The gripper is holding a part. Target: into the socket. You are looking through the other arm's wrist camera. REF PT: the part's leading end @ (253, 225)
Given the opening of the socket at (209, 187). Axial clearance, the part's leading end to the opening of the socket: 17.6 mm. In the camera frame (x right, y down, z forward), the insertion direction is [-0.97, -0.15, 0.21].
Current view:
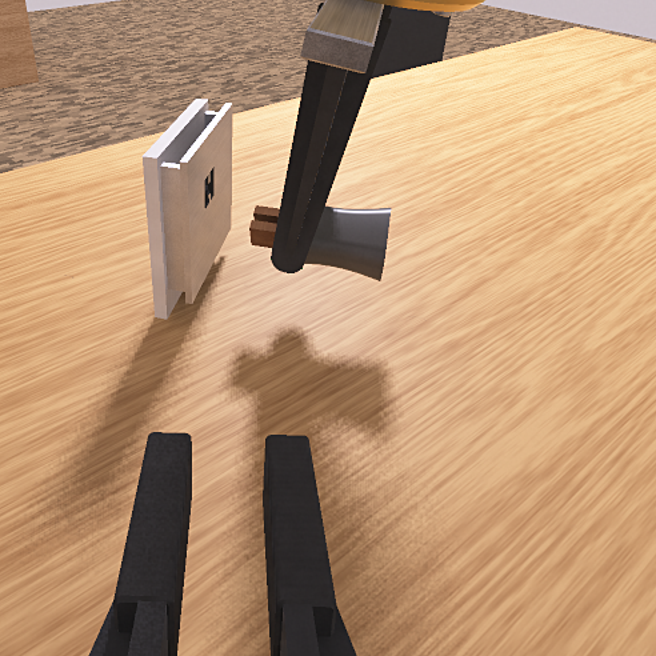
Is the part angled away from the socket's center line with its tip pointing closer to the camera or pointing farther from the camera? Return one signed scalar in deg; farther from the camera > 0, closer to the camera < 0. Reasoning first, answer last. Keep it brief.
If it were straight, the part would be seen about 80° from end-on
It's seen about 80° from end-on
Its tail end leans 80 - 80 = 0°
Final answer: 0
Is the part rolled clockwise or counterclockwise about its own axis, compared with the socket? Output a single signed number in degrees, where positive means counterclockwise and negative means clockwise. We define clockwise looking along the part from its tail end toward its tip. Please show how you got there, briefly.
Across its tip, its midline runs from (250, 236) to (256, 214)
Matched to the socket, that would run from (250, 232) to (256, 218)
So it's rolled about 22° counterclockwise
Final answer: 22
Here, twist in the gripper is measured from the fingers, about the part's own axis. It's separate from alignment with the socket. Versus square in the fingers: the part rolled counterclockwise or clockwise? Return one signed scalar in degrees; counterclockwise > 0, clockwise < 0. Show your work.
Across its tip, its midline runs from (250, 236) to (256, 214)
Square in the fingers, that would run from (250, 232) to (256, 218)
So it's rolled about 22° counterclockwise
Final answer: 22
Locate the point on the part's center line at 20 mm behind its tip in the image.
(307, 233)
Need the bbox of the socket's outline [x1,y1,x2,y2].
[205, 168, 213, 207]
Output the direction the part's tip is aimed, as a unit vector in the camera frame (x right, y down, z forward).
[-0.97, -0.14, 0.21]
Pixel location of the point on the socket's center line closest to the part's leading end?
(256, 194)
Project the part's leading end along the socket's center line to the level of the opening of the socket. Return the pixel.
(207, 218)
